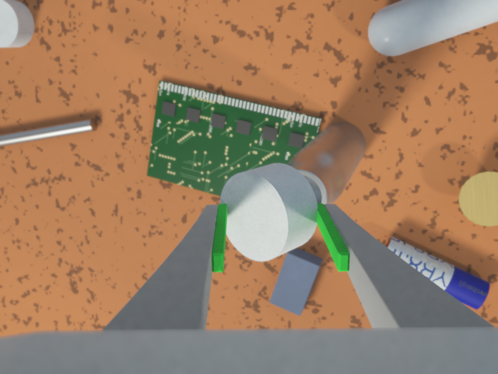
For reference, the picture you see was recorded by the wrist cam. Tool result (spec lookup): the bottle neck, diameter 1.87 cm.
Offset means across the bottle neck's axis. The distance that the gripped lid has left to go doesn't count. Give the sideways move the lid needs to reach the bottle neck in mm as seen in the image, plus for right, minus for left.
-0.7 mm
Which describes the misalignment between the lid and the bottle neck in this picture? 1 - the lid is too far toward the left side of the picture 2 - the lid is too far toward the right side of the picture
2
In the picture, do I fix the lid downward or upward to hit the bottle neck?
Fix it downward in the picture.
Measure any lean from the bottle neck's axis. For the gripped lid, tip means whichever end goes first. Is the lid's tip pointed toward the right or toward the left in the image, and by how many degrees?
Toward the right, 25°
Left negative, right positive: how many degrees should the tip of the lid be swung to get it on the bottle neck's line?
-25°
